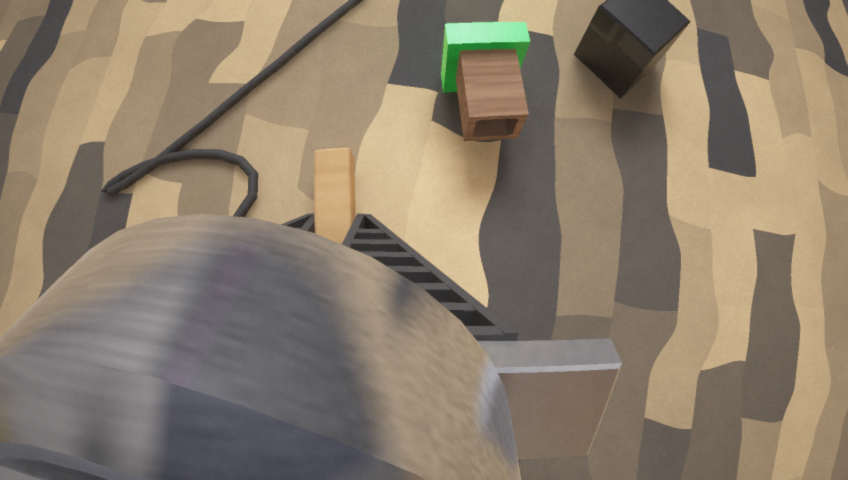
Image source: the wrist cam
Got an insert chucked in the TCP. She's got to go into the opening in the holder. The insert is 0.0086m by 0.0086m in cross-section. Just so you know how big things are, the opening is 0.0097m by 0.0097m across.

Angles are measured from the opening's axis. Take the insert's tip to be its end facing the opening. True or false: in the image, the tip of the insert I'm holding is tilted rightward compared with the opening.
True
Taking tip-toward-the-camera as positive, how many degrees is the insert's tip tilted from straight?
5 degrees
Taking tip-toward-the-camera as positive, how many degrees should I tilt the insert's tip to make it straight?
-5 degrees
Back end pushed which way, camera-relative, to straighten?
Toward the camera.
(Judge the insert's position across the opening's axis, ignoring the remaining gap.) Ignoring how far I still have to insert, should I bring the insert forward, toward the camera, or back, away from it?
I should bring it forward.
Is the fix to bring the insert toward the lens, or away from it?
Toward the lens, 5 mm.
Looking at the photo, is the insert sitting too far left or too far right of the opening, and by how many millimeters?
Too far left, 38 mm
